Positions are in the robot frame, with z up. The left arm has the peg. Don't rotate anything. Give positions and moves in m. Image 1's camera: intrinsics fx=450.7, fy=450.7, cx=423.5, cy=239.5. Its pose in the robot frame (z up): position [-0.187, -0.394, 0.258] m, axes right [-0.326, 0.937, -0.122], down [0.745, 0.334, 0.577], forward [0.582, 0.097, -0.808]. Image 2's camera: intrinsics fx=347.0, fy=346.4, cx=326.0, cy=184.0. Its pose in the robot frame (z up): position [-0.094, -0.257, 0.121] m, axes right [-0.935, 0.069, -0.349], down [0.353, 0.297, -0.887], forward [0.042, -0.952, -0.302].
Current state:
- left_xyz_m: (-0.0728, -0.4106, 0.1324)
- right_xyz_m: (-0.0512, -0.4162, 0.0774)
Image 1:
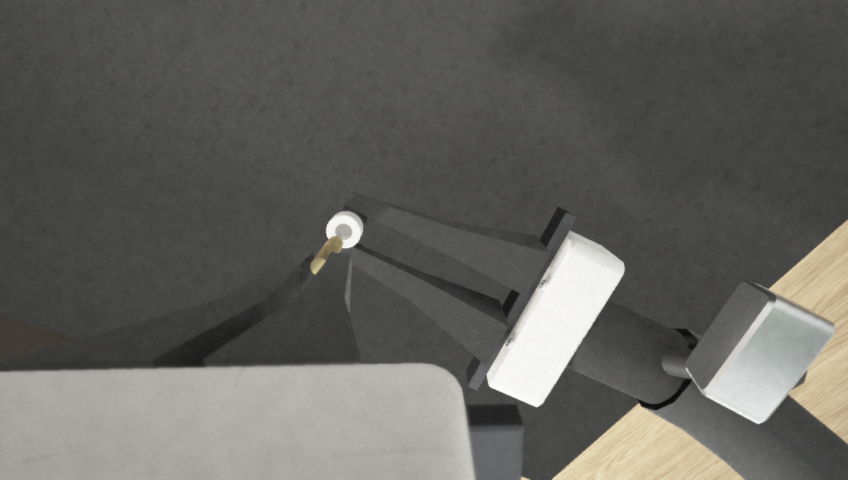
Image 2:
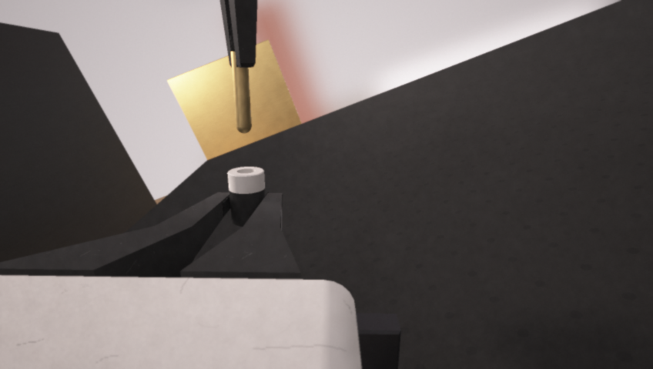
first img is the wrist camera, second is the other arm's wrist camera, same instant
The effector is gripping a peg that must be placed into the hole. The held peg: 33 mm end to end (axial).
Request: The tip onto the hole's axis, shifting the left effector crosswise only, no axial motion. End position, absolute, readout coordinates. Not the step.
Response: (-0.0725, -0.4105, 0.1325)
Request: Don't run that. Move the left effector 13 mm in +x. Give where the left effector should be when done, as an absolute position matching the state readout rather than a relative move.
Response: (-0.0598, -0.4106, 0.1324)
